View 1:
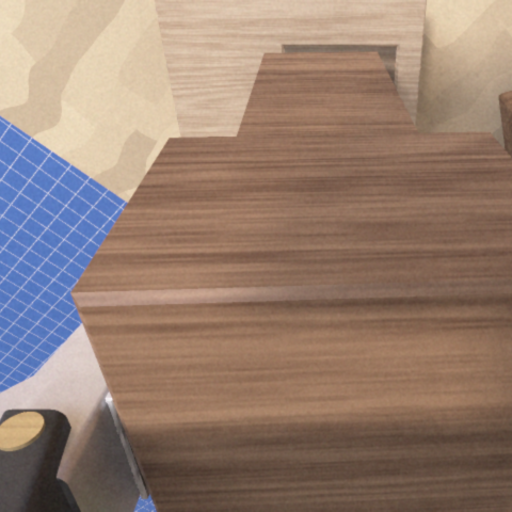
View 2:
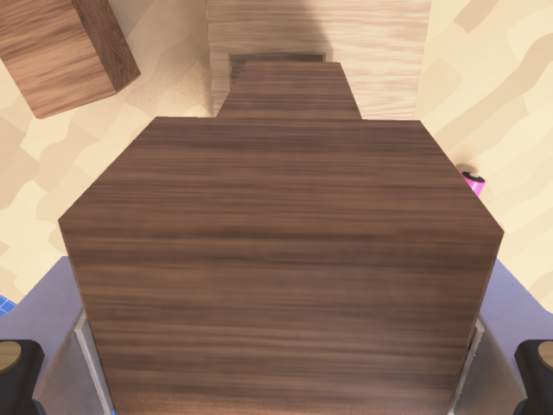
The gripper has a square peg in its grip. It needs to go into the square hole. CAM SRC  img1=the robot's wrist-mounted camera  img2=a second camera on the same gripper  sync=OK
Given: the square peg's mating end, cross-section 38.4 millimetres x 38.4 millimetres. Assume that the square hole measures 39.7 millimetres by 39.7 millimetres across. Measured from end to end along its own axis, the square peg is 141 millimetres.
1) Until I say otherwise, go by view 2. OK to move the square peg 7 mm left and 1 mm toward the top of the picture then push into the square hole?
Not yet. Tilt the square peg's back end 3° right, pivoting on its tip. Then make that move, and guide it straight in.
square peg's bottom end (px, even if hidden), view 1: (322, 107)
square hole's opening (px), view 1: (340, 103)
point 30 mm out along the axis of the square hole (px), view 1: (340, 133)
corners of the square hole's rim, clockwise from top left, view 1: (284, 47), (397, 47), (390, 152), (290, 152)
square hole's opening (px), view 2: (276, 101)
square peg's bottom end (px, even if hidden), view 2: (292, 106)
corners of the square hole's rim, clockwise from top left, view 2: (230, 54), (323, 54), (319, 143), (234, 143)
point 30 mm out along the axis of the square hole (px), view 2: (276, 121)
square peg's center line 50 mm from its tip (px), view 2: (289, 150)
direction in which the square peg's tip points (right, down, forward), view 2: [0.05, -0.49, 0.87]
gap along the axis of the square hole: 6 mm
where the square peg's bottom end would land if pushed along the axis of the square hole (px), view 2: (291, 102)
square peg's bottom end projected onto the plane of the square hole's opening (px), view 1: (322, 101)
